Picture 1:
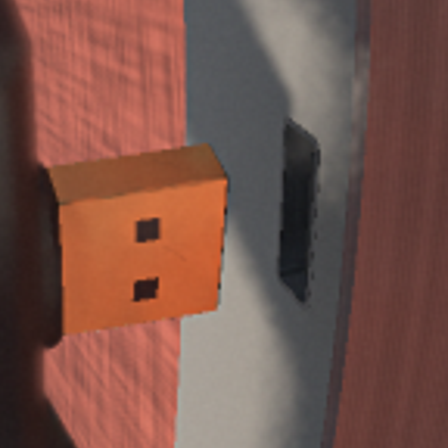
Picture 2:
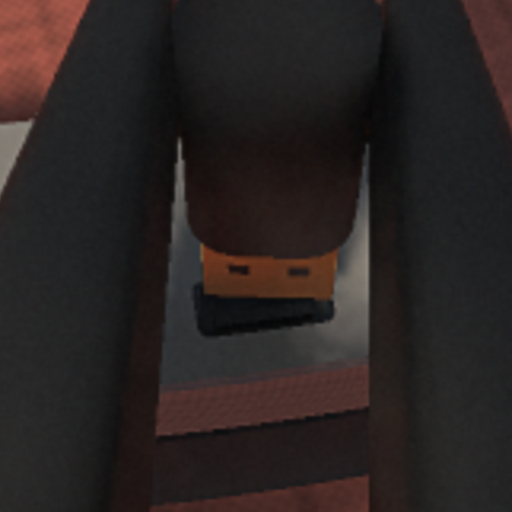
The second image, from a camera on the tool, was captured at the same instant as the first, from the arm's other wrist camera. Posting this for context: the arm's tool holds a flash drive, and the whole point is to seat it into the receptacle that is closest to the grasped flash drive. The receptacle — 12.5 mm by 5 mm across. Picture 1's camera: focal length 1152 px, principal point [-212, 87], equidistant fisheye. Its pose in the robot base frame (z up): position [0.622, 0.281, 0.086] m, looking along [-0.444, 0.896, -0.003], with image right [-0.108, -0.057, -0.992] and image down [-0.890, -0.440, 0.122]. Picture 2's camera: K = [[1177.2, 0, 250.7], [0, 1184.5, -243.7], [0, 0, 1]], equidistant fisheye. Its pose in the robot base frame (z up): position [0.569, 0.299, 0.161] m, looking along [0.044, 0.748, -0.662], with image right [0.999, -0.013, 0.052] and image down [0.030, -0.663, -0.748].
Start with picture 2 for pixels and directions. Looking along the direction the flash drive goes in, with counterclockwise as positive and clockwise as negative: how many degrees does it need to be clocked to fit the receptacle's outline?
12°
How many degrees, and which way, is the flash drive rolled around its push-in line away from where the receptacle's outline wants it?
12° clockwise.
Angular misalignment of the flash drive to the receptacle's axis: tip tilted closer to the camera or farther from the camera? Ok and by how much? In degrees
Closer, 3°
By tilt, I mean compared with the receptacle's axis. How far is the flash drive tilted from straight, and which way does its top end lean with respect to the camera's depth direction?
3 degrees, top end away from the camera
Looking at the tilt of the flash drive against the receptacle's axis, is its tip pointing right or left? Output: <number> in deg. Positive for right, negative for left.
+3
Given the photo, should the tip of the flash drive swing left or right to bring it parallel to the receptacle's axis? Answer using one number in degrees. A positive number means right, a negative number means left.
-3
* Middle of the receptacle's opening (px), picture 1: [297, 214]
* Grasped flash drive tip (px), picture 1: [215, 228]
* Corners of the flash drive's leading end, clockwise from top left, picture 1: [210, 140], [230, 177], [219, 312], [201, 273]
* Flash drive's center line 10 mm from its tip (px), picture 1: [79, 249]
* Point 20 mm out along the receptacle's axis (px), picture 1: [33, 257]
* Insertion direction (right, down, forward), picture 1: [0.99, -0.12, 0.00]
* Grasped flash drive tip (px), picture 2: [268, 277]
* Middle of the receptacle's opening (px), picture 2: [263, 302]
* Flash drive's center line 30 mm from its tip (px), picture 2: [275, 92]
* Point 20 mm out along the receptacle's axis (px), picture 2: [278, 214]
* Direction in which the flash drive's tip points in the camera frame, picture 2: [0.00, 0.79, 0.61]
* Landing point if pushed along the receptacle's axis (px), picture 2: [264, 302]
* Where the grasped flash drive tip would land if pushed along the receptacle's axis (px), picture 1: [297, 214]
